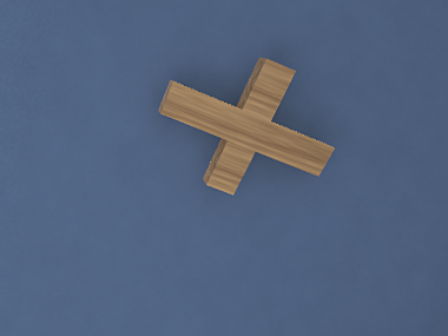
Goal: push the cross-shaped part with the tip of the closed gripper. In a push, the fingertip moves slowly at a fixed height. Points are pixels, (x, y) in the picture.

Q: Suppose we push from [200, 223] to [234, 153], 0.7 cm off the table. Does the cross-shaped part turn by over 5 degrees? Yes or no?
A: No
